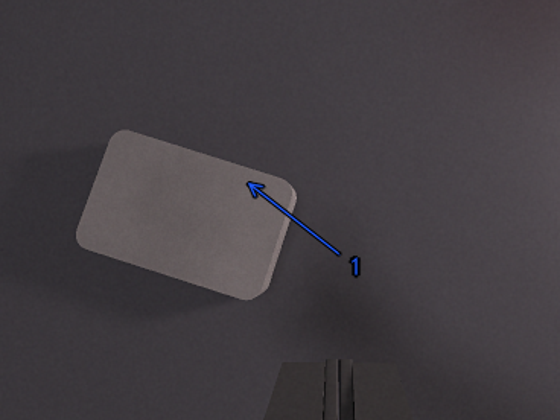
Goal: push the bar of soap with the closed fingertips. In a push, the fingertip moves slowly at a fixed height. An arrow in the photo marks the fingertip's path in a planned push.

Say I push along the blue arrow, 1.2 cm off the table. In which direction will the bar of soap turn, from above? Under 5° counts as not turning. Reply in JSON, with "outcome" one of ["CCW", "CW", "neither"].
{"outcome": "CCW"}

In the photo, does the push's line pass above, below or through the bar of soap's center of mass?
Above it

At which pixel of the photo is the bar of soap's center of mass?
(192, 215)

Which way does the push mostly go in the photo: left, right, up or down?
left

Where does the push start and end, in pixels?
From (338, 253) to (249, 183)
